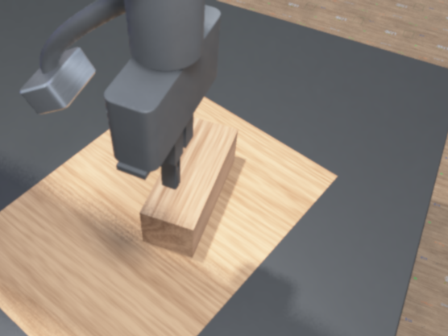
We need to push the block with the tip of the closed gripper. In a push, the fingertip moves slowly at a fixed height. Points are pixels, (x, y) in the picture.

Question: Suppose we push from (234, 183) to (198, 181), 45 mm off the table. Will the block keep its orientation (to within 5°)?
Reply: No.
